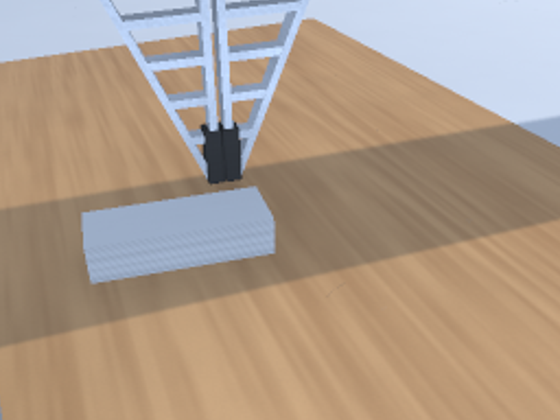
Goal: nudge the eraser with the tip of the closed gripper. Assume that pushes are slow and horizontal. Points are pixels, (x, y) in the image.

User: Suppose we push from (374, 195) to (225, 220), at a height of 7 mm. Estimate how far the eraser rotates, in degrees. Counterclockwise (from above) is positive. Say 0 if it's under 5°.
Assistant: 0
